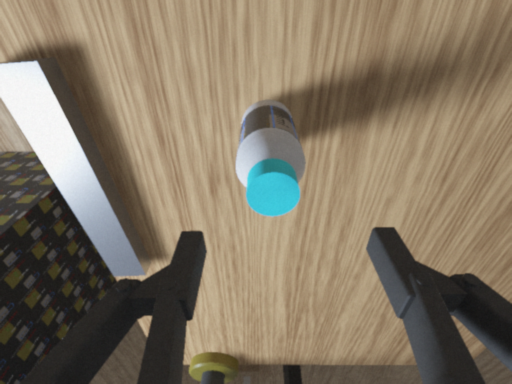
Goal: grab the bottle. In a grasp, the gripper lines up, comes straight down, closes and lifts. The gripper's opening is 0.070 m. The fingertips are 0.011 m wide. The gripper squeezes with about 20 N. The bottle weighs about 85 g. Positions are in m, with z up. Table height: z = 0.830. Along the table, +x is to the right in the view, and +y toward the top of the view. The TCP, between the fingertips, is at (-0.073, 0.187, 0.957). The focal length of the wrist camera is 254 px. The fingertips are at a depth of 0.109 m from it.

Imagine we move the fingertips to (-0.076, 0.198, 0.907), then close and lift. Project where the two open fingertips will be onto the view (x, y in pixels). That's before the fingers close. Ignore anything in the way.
(212, 163) and (336, 160)

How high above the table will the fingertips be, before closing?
0.077 m

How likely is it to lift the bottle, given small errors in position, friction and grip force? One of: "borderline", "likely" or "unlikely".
likely

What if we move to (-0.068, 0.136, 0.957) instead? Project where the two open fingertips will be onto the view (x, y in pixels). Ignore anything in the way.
(226, 306) and (354, 304)

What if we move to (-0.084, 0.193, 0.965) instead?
(174, 244) and (352, 241)

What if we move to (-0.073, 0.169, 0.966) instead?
(207, 285) and (365, 283)

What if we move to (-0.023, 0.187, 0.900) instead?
(302, 173) and (417, 170)
